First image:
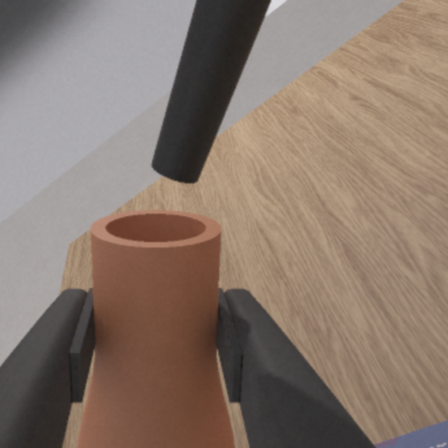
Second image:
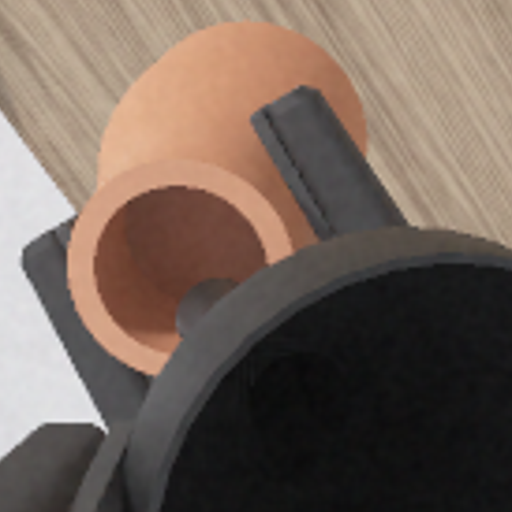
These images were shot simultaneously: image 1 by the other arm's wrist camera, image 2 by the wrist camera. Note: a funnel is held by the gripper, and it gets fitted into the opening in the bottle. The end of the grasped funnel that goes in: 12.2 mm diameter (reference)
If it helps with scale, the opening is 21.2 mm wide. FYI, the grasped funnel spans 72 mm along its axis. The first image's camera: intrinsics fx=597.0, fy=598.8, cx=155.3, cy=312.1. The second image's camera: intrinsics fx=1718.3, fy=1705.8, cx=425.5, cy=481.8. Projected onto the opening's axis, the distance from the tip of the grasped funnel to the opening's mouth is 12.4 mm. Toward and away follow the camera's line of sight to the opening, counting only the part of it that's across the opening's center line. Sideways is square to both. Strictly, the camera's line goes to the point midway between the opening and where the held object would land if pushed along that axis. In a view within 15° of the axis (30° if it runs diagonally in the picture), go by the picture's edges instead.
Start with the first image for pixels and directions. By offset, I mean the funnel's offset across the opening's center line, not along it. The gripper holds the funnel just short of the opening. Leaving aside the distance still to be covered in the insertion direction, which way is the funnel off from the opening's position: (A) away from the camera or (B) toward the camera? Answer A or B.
B
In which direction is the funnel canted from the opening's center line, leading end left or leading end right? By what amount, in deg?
left, 17.4 deg
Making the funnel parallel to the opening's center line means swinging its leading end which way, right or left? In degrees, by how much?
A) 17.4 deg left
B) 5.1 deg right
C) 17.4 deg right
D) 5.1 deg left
C
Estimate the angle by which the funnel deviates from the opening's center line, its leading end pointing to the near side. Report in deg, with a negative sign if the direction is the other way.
-9.0
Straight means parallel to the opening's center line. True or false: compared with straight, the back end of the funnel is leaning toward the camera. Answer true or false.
true
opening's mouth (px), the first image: x=155, y=226
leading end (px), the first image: x=174, y=171
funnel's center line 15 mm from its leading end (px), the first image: x=200, y=95
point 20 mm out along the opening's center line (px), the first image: x=155, y=127
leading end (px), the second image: x=217, y=318
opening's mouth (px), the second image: x=181, y=272
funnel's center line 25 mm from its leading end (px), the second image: x=275, y=377
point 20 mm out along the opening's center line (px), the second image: x=158, y=315
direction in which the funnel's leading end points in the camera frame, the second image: [-0.34, -0.32, 0.88]
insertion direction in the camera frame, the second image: [-0.01, -0.36, 0.93]
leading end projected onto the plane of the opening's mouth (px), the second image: x=228, y=291
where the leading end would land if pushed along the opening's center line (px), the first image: x=174, y=233
